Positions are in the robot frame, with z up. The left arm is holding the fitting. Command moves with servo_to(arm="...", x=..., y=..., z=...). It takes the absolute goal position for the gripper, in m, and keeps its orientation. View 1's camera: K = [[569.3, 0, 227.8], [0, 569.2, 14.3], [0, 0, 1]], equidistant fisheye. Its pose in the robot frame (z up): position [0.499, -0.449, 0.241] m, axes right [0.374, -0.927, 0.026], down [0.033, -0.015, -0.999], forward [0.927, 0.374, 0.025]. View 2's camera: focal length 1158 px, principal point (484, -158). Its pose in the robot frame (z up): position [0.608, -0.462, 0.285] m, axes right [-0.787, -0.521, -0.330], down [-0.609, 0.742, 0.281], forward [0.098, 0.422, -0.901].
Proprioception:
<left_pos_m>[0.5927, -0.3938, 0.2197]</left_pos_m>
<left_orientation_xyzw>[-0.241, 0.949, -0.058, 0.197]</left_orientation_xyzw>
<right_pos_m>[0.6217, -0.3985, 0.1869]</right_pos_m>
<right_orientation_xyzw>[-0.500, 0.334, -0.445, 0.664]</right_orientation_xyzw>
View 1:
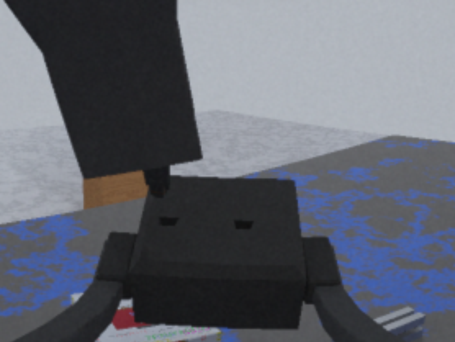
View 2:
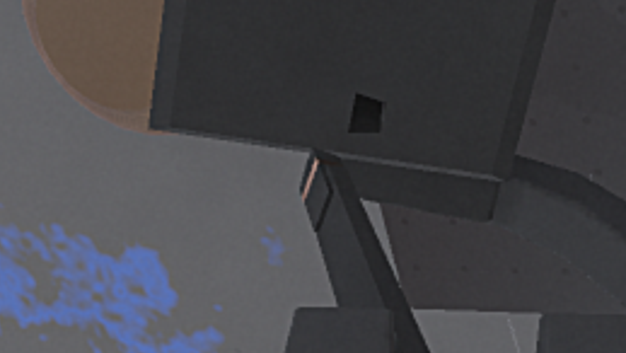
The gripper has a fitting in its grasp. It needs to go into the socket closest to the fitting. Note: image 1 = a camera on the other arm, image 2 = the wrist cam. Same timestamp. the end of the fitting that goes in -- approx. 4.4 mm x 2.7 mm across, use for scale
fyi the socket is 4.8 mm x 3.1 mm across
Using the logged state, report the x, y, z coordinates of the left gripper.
[0.5927, -0.3938, 0.2197]

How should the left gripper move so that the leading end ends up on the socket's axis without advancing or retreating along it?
servo_to(arm="left", x=0.5898, y=-0.3975, z=0.2181)

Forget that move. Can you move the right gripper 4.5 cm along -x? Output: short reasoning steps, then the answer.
Now at [0.6217, -0.3985, 0.1869]
Move by [-0.0450, 0.0000, 0.0000]
x: 0.6217 - 0.0450 = 0.5767
y: -0.3985 + 0.0000 = -0.3985
z: 0.1869 + 0.0000 = 0.1869
Answer: servo_to(arm="right", x=0.5767, y=-0.3985, z=0.1869)

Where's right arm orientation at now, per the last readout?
[-0.500, 0.334, -0.445, 0.664]
